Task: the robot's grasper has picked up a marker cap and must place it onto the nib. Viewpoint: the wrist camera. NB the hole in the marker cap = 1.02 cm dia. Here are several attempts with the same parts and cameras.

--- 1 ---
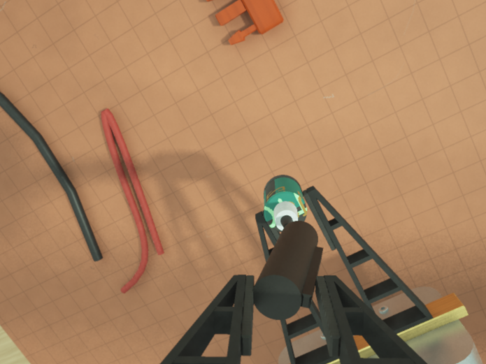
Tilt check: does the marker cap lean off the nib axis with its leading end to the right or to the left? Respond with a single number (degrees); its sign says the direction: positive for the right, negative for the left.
12

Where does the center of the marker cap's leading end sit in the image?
(299, 238)

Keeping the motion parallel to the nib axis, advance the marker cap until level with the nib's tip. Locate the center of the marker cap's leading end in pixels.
(297, 226)

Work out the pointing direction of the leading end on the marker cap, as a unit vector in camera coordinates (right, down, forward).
[0.23, -0.29, 0.93]

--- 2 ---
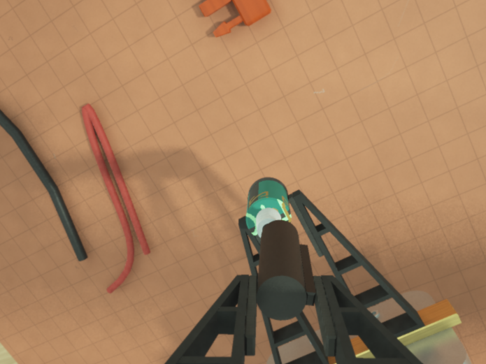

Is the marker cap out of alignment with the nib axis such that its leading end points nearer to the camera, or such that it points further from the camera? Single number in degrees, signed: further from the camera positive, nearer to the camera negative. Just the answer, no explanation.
1

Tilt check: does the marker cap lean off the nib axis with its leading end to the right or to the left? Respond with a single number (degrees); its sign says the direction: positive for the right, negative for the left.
1

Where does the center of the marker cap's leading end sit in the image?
(279, 237)

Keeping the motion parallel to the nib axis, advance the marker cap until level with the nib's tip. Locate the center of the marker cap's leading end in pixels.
(279, 236)

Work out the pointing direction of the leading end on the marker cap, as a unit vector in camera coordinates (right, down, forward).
[0.04, -0.30, 0.95]

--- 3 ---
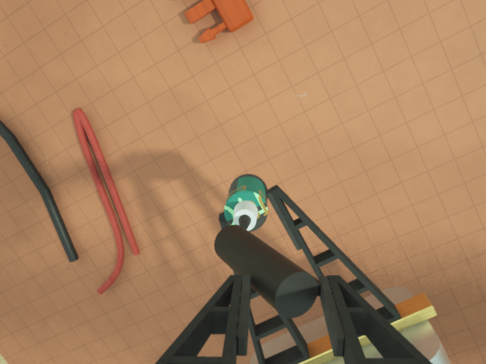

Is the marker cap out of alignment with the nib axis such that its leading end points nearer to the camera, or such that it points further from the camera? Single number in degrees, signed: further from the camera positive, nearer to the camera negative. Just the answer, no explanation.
5

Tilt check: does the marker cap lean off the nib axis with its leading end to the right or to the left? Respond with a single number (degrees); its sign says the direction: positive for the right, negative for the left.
-27

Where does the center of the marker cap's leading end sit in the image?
(231, 242)

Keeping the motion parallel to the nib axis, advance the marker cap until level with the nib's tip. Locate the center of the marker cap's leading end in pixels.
(233, 230)

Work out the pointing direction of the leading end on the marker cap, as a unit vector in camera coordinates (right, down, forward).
[-0.44, -0.25, 0.86]
